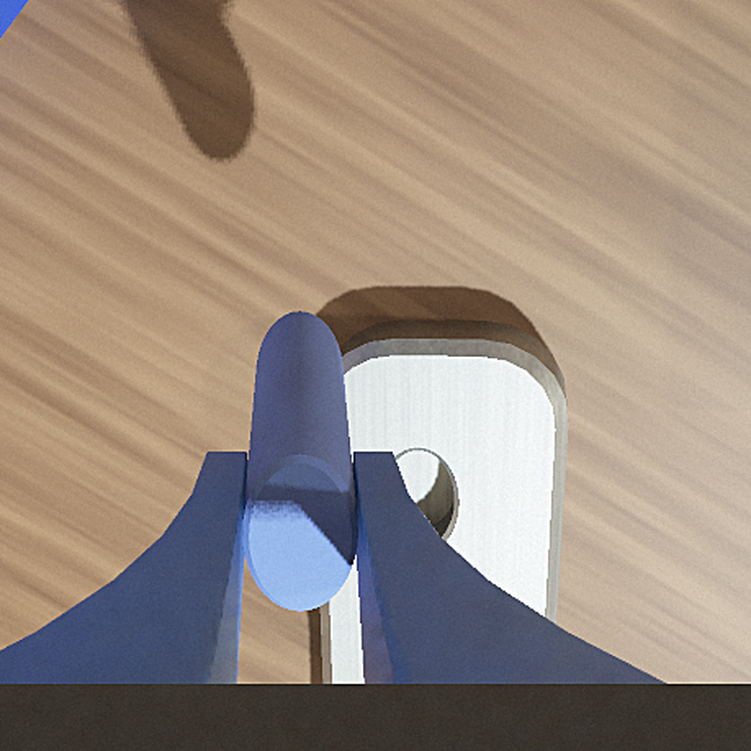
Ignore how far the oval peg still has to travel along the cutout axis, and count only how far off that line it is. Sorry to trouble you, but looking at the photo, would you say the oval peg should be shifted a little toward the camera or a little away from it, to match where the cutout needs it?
away

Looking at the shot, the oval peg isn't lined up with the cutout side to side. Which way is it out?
Left

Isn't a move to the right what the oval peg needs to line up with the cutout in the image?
Yes

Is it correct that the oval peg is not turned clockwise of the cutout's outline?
No

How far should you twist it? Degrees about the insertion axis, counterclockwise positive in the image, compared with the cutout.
+3

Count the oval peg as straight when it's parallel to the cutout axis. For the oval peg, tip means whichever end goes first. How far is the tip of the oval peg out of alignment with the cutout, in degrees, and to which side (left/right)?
10 degrees, left

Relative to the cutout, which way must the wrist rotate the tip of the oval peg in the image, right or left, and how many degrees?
Right, 10 degrees
